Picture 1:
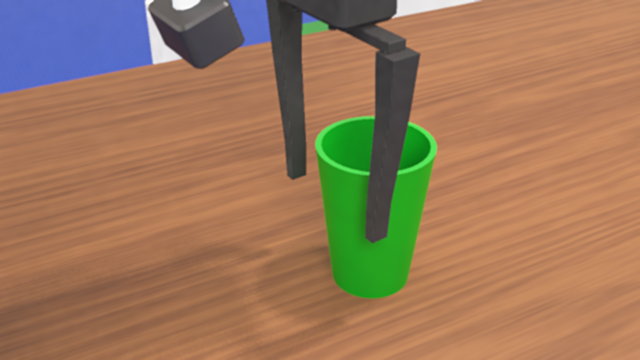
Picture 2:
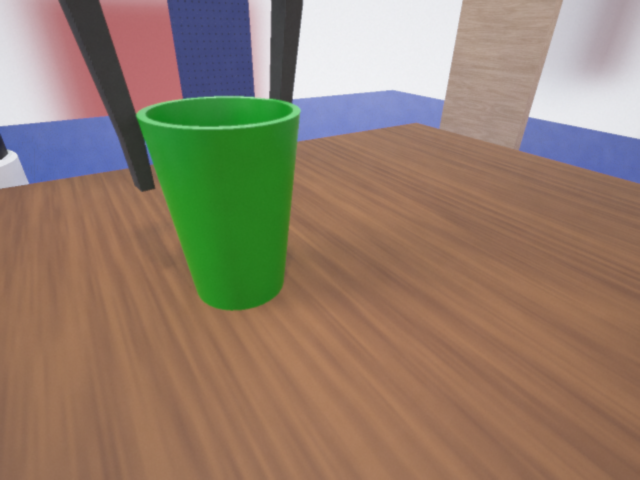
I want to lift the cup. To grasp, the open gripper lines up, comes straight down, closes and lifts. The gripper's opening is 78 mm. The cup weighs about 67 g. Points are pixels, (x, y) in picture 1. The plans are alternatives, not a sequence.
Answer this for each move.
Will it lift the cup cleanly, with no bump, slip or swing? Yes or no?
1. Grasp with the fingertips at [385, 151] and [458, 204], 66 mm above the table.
No
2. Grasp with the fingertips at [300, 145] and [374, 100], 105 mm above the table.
No
